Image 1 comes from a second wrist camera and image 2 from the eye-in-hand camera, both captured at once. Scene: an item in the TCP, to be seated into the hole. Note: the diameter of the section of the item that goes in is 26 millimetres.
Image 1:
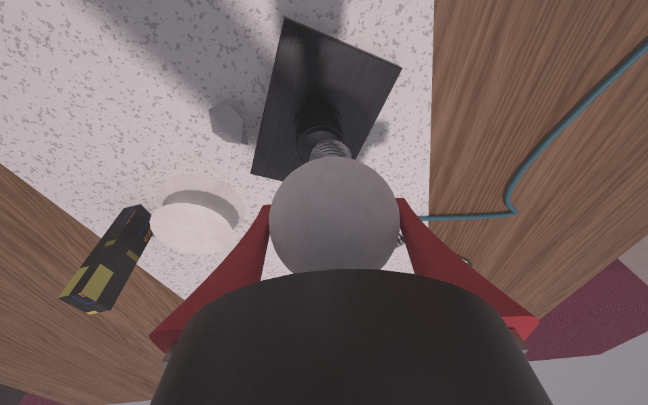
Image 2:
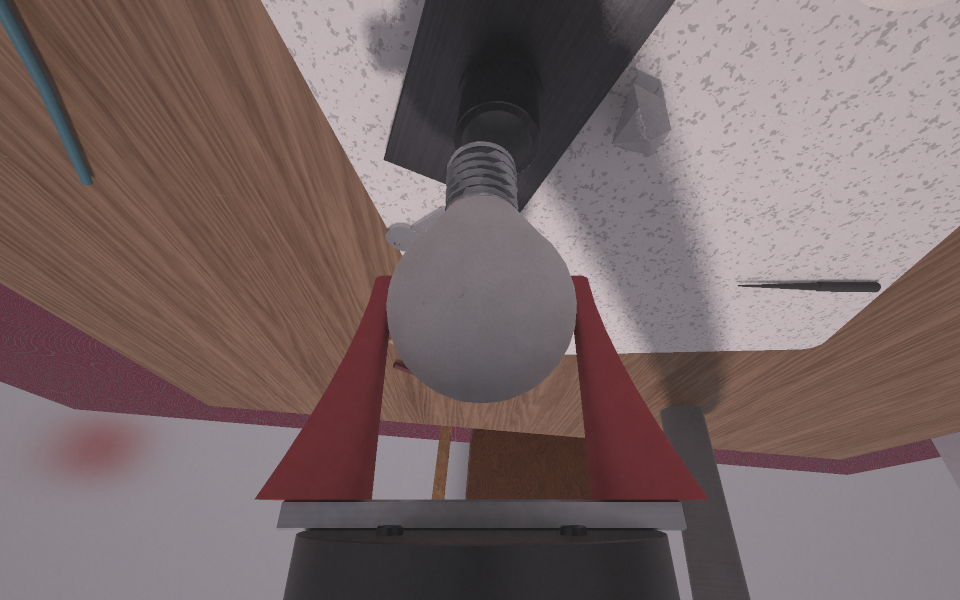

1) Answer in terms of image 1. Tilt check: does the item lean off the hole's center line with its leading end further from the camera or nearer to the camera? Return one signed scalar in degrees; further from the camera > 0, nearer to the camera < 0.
+5
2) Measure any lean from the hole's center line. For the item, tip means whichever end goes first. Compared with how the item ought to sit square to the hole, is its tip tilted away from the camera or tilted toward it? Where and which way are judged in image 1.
Away from the camera
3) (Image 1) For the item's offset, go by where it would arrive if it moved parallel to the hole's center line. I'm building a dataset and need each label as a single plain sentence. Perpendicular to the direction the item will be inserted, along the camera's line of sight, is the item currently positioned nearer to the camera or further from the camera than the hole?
It is positioned nearer to the camera.
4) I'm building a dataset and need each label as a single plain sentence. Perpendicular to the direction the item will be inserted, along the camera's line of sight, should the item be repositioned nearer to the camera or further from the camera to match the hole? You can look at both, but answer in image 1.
It should be repositioned further from the camera.
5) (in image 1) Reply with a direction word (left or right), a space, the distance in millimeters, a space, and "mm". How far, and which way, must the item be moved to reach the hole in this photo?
left 5.0 mm
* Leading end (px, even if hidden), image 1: (330, 158)
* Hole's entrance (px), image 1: (321, 149)
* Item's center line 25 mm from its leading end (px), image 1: (331, 179)
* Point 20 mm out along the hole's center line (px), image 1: (323, 167)
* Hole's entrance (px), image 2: (496, 144)
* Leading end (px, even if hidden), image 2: (481, 168)
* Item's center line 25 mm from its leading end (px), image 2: (481, 220)
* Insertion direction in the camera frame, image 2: [0.07, -0.83, 0.55]
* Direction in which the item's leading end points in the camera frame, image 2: [0.00, -0.88, 0.48]
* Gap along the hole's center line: 13.3 mm
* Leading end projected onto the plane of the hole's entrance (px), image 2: (483, 146)
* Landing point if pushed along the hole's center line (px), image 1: (328, 147)
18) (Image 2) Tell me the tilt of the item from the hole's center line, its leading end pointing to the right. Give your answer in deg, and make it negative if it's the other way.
-4
